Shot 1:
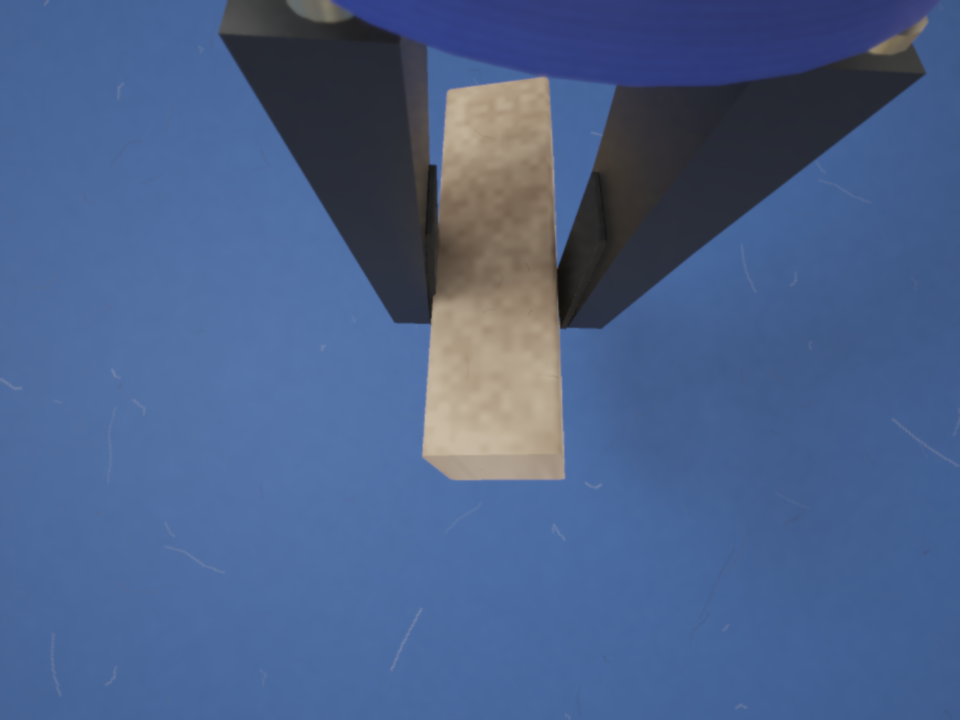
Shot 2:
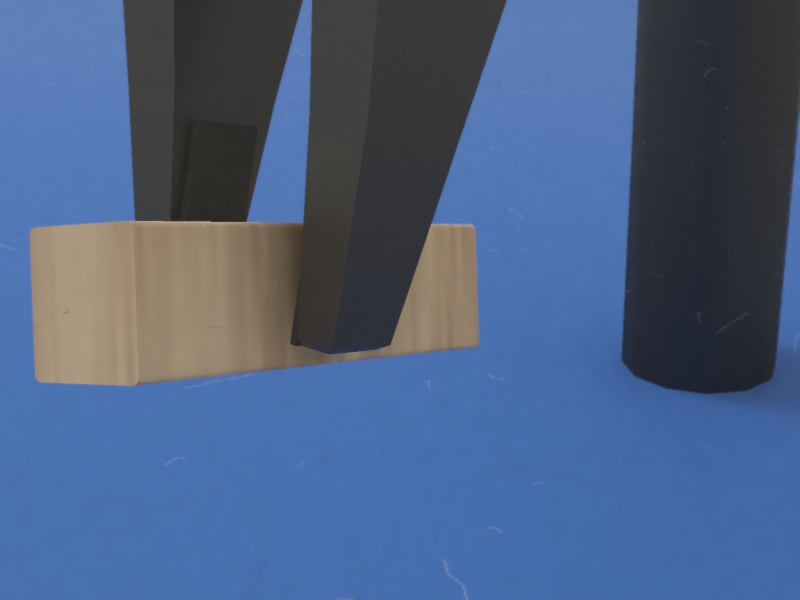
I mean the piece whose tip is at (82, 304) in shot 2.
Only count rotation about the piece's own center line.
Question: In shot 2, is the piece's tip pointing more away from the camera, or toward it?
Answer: Toward
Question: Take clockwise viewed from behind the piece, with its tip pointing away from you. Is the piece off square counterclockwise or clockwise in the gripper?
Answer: Clockwise
